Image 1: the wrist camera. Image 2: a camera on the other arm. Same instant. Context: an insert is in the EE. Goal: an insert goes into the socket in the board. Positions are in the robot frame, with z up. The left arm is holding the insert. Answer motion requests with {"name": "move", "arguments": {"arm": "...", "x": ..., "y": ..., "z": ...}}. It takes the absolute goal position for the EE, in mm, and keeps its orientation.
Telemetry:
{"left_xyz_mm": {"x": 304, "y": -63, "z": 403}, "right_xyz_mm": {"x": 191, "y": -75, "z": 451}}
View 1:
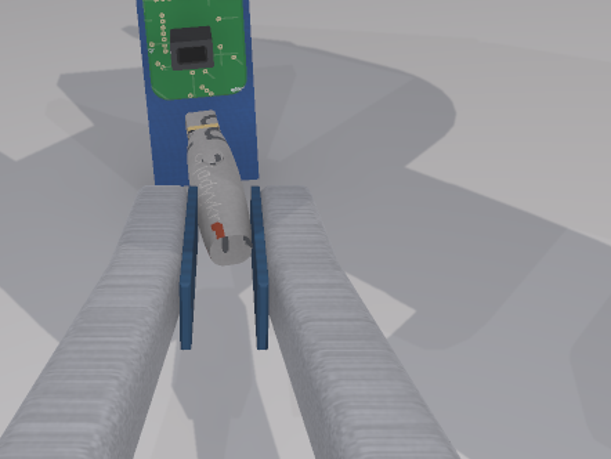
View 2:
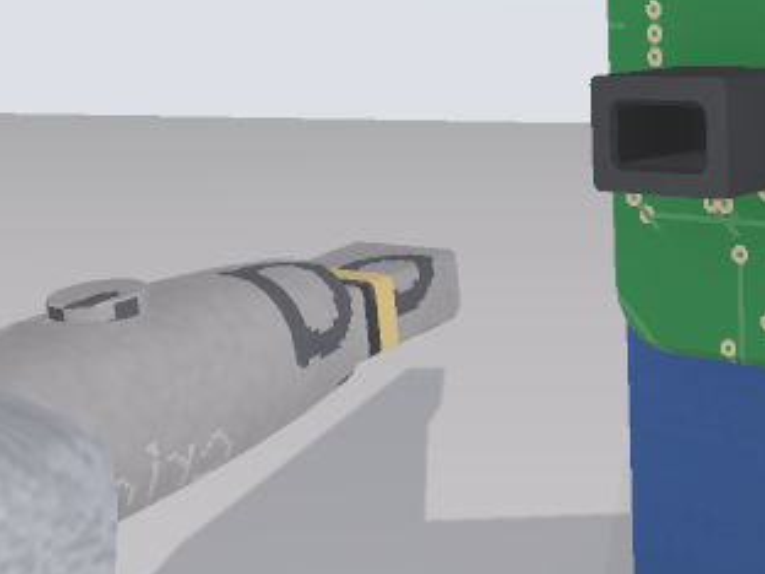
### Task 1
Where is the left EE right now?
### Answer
{"x": 304, "y": -63, "z": 403}
